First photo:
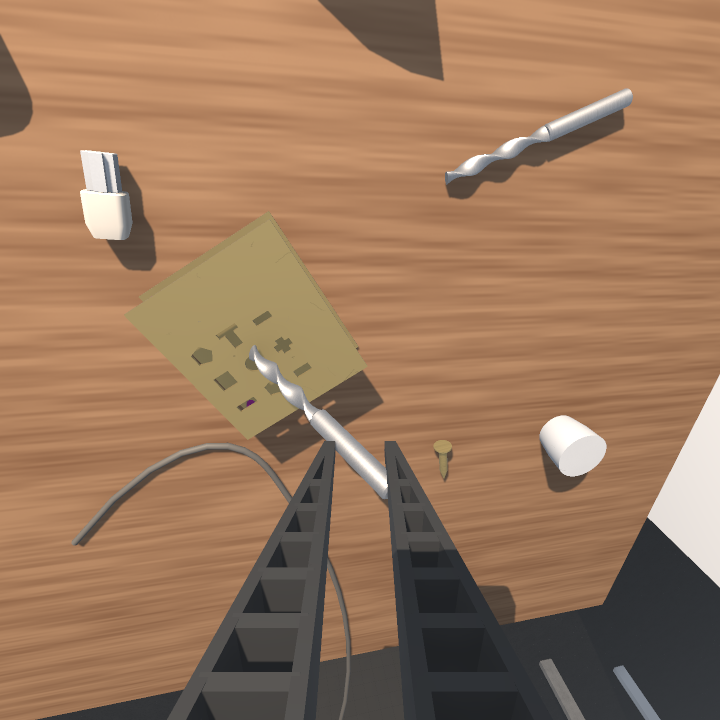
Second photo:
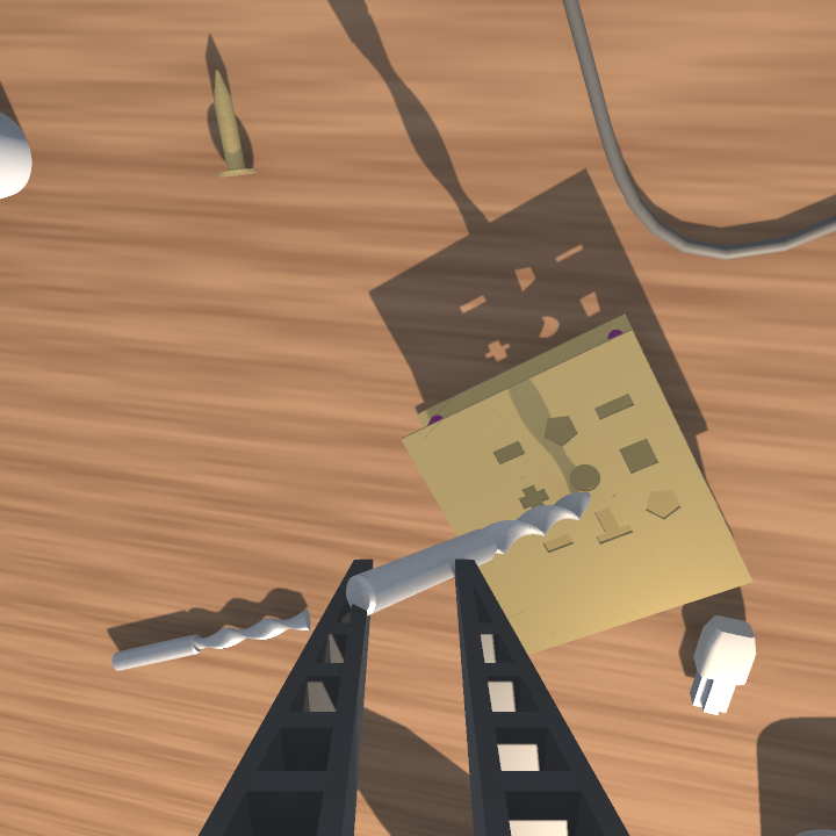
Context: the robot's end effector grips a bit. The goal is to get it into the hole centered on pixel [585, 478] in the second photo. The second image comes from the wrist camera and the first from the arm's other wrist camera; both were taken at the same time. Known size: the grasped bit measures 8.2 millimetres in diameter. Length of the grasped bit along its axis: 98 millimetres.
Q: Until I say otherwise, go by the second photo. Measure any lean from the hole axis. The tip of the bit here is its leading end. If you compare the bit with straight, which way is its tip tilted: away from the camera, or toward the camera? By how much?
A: Away from the camera, 14 degrees
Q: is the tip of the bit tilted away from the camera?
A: yes
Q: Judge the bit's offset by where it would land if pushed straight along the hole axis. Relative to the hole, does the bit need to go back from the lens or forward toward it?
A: Forward toward the lens, 7.4 mm.
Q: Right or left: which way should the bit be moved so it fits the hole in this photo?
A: right
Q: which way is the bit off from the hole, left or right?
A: left
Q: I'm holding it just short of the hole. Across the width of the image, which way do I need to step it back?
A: To the right.
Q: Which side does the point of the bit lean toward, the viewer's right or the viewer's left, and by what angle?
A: The viewer's right, 27°
